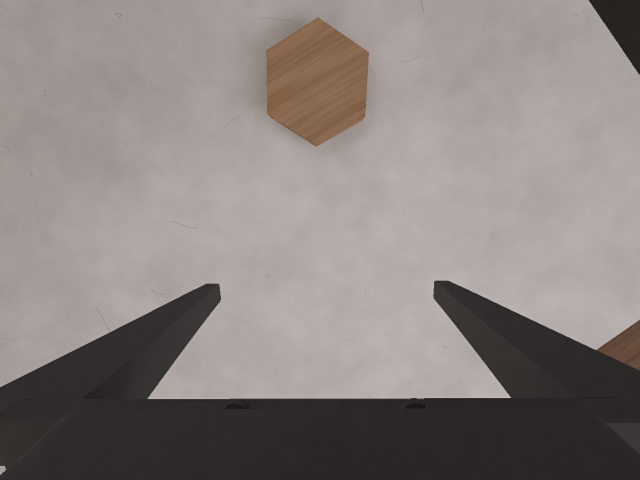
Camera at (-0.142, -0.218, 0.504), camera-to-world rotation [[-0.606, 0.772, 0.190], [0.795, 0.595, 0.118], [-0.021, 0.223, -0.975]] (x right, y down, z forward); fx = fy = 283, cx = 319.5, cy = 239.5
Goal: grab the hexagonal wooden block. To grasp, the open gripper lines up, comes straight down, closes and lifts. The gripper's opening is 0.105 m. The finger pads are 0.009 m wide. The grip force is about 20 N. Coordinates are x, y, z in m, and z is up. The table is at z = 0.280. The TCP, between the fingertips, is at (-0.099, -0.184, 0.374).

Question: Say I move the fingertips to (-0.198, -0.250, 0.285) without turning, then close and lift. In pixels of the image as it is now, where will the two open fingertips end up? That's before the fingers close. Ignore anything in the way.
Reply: (264, 85) and (413, 81)

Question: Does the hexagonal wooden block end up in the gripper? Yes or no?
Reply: Yes
